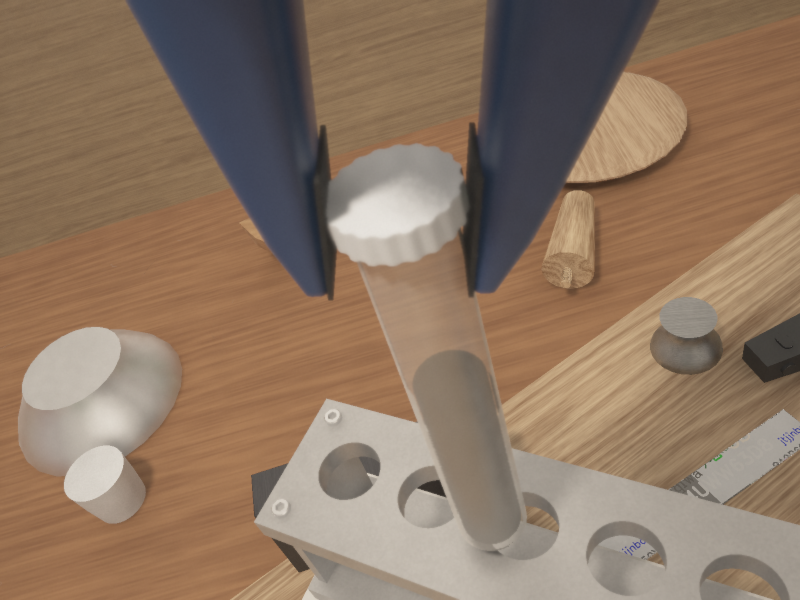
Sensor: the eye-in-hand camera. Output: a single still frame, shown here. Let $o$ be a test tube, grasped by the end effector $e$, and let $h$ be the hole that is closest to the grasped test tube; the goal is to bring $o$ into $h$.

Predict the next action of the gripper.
Move the test tube 6.4 mm right. Then guide it straight in.
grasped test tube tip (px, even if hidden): [492, 519]
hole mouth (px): [522, 524]
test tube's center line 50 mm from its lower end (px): [453, 392]
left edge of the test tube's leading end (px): [462, 527]
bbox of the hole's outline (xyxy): [486, 491, 559, 559]
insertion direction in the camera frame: [0.23, 0.67, 0.70]
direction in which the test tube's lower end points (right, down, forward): [0.23, 0.67, 0.70]
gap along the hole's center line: 5.2 mm
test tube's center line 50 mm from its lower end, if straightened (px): [453, 392]
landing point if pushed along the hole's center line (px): [495, 529]
